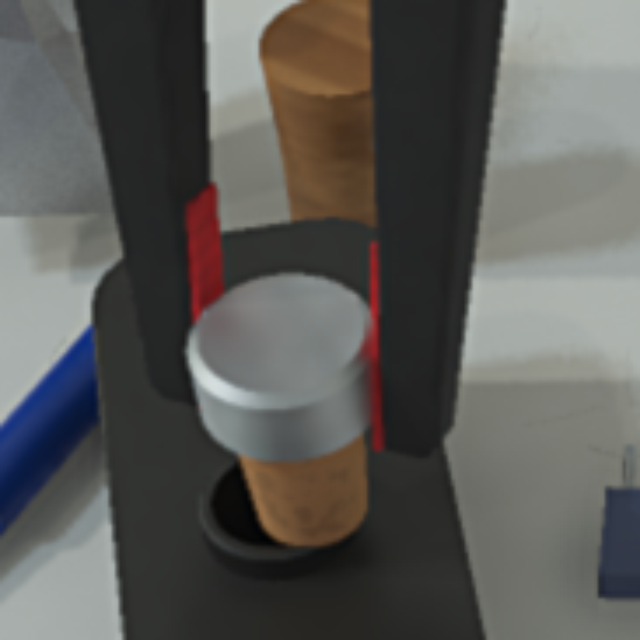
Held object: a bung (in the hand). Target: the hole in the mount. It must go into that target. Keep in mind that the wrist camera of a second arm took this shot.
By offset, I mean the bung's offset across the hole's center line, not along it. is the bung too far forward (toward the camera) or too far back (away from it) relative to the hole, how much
too far forward, 2.0 mm
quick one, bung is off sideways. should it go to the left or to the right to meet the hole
to the left
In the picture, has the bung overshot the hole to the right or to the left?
It has overshot to the right.
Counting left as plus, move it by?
3.6 mm
